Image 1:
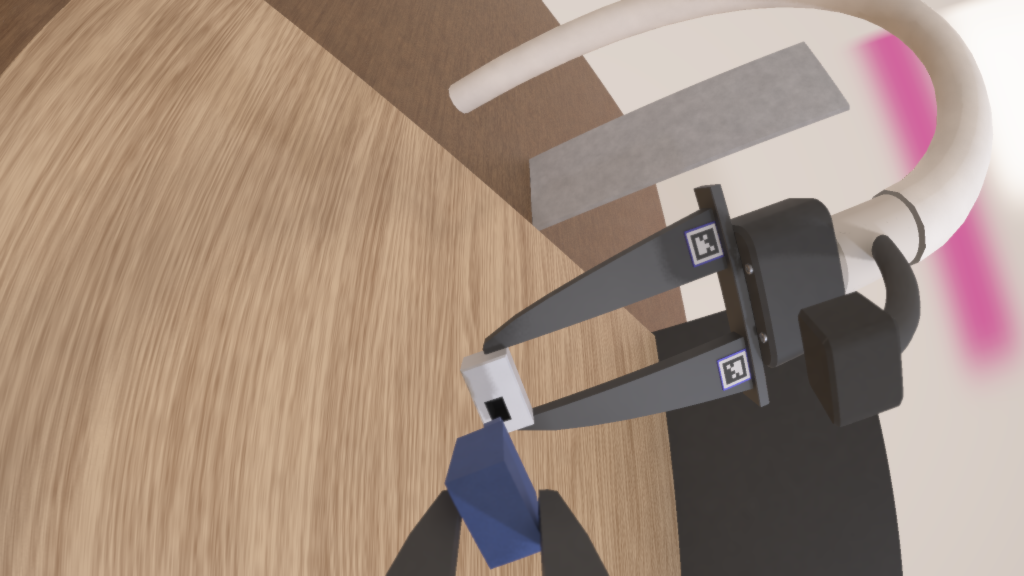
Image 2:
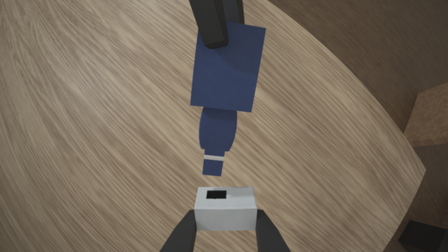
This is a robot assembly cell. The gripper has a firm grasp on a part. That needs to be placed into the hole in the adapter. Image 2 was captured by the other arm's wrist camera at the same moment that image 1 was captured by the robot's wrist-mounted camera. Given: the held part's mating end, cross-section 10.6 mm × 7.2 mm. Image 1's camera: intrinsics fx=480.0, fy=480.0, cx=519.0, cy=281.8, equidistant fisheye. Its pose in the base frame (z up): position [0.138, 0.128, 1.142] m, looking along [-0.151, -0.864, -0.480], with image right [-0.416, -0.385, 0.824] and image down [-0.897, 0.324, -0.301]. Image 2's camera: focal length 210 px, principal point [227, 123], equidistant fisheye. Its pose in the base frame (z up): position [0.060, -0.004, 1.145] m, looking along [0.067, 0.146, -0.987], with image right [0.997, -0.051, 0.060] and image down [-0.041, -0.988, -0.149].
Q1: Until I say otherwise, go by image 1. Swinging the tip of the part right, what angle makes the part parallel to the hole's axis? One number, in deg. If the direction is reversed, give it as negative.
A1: 0
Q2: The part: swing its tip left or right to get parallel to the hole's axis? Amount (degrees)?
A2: 0°
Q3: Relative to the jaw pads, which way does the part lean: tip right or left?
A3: left
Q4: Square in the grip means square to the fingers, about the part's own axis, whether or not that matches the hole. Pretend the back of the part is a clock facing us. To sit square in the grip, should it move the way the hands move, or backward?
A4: It should move the way the hands move, 23°.
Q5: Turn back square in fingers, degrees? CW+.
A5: +23°
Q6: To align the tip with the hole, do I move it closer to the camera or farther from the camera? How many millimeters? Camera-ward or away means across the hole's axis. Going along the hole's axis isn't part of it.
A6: 2.3 mm closer
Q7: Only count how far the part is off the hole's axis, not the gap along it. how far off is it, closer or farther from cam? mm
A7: farther, 2.3 mm
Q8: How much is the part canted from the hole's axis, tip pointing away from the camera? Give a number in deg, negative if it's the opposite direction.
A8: 10
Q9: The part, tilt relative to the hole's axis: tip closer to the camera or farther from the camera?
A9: farther
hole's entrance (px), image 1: [498, 410]
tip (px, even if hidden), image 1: [497, 431]
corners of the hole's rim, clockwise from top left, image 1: [484, 402], [501, 396], [511, 418], [494, 424]
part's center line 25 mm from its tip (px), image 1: [496, 450]
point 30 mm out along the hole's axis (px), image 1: [497, 442]
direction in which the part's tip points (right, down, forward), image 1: [-0.04, 0.02, 1.00]
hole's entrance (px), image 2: [216, 194]
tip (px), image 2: [211, 172]
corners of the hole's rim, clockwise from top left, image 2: [207, 190], [225, 190], [225, 198], [206, 198]
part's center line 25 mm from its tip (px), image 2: [216, 133]
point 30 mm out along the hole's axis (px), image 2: [214, 150]
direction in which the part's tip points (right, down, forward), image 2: [-0.14, 0.91, 0.38]
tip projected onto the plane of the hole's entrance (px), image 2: [213, 193]
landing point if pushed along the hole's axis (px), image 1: [497, 415]
